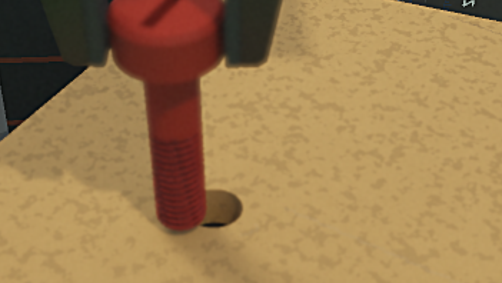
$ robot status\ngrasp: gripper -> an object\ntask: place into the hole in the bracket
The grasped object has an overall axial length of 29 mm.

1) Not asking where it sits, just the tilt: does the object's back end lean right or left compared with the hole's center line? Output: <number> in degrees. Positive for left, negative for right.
+1
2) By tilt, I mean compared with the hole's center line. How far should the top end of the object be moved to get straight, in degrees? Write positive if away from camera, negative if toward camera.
+6°
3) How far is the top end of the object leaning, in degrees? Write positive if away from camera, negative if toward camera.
-6°
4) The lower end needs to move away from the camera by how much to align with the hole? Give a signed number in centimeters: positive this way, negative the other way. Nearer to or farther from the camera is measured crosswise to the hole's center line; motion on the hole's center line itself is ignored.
+0.3
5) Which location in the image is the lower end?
(181, 212)
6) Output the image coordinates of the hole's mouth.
(213, 208)
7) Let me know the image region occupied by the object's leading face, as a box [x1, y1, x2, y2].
[157, 194, 206, 231]
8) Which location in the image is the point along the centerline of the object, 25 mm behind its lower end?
(168, 40)
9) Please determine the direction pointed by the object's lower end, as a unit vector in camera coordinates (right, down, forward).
[0.02, 0.78, 0.63]
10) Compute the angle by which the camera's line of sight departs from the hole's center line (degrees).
49°
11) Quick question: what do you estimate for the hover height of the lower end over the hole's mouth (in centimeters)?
0.2 cm
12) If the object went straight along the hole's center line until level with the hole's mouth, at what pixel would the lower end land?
(181, 223)
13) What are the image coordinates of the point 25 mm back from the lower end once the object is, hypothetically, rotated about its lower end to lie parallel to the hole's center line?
(173, 25)
